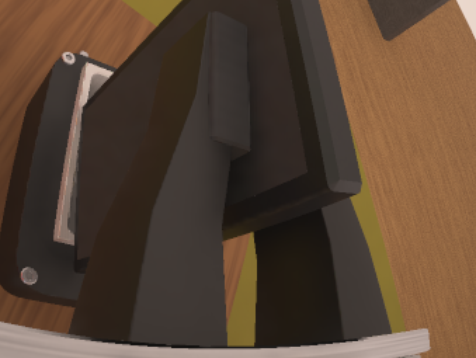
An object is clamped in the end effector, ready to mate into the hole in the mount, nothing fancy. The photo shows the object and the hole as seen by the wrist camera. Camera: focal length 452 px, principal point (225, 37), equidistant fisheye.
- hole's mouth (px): (94, 149)
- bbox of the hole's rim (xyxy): [67, 70, 118, 238]
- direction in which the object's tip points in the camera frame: [-0.60, 0.51, 0.62]
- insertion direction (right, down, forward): [-0.60, 0.51, 0.62]
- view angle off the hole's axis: 30°
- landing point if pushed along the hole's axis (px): (85, 187)
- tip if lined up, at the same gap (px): (94, 148)
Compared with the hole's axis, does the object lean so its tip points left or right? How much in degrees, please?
0°
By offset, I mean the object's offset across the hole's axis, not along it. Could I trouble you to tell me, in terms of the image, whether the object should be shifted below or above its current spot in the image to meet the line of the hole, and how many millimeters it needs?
Above, 16.4 mm
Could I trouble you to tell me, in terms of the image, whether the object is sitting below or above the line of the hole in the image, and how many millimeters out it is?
Below, 16.4 mm
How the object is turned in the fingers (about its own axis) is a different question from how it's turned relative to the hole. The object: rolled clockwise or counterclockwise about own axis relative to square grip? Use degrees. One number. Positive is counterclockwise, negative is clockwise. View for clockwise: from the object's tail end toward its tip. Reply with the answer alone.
+6
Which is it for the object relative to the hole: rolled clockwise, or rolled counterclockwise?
counterclockwise
